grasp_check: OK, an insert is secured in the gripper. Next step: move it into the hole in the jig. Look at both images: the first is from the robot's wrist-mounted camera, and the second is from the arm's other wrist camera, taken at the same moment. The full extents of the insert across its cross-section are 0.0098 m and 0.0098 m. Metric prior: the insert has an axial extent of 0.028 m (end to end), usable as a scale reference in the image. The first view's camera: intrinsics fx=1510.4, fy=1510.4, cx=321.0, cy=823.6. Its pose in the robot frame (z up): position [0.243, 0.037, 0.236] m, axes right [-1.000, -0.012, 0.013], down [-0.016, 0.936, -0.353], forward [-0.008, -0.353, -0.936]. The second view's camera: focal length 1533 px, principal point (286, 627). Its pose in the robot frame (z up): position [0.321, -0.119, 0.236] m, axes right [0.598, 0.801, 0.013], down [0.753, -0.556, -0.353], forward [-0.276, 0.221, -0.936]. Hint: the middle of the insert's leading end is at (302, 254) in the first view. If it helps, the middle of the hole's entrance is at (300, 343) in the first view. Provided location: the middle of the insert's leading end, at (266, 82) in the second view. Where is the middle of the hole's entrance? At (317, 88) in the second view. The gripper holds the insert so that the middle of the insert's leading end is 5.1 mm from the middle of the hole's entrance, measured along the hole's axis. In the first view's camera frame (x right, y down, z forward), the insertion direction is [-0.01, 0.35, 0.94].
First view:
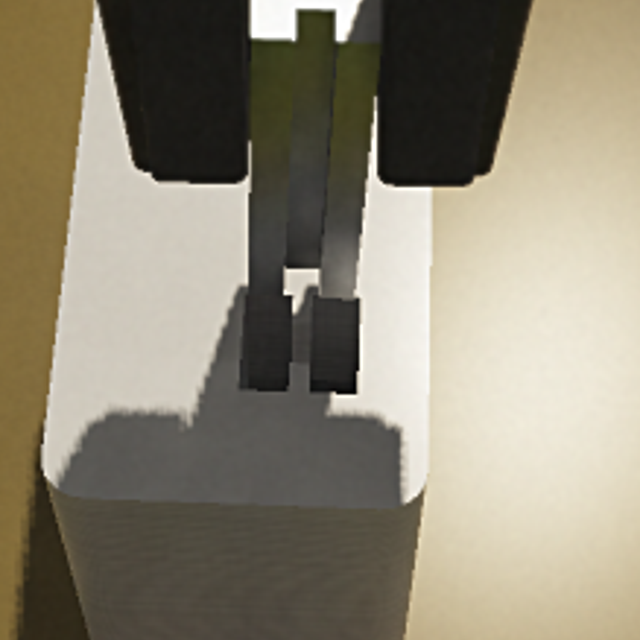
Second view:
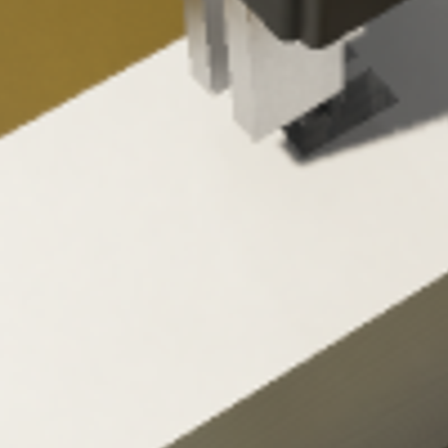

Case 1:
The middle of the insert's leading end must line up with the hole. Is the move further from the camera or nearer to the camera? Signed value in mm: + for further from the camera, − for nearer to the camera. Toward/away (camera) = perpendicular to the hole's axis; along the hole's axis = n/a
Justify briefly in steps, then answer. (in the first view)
The first view: bottom at (302, 254), hole at (300, 343)
The second view: bottom at (266, 82), hole at (317, 88)
Let g be the gap along the axis, d the offset away from the first view's camera, and s the offset to the right in the first view
s ≈ 0.1 mm
In the first view it looks 7.8 mm out along the axis: 0.62 g + 0.78 d = 7.8
In the second view it looks 0.4 mm out along the axis: 0.64 g - 0.49 d + 0.58 s = 0.4
Solving: g = 5.1 mm, d = 6.0 mm
So: -6.0

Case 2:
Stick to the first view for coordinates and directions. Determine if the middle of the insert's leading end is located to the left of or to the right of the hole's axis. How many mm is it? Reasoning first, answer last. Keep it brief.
Bottom at (302, 254), hole at (300, 343)
Gap along the axis ≈ 5.1 mm
Pushed straight in, it lands at (301, 291)
Its miss has a component of 1.4 px to the right
Scale that way ≈ 10.46 px/mm
Offset = 1.4 / 10.46 = 0.1 mm
So: 0.1 mm right

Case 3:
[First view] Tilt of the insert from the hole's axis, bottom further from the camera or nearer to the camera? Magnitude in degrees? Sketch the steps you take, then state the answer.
Bottom at (302, 254)
20 mm back along its center line: (312, 77)
If it were straight, that would be at (302, 80)
The difference has a component of 3.3 px further from the camera
At about 9.42 px/mm, that's 3.3 / 9.42 = 0.4 mm
Its back end leans asin(0.4 / 20) = 1° that way, so its bottom points nearer to the camera
So: 1 deg nearer

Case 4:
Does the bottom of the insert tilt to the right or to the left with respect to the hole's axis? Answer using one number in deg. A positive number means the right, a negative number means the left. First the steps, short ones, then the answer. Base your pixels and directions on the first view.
Bottom at (302, 254)
20 mm back along its center line: (312, 77)
If it were straight, that would be at (302, 80)
The difference has a component of 9.9 px to the right
At about 12.37 px/mm, that's 9.9 / 12.37 = 0.8 mm
Its back end leans asin(0.8 / 20) = 2° that way, so its bottom points to the left
So: -2
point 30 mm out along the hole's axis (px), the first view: (300, 87)
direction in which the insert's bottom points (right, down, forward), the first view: [-0.05, 0.37, 0.93]
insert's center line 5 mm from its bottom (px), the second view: (264, 42)
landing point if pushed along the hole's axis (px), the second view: (266, 119)
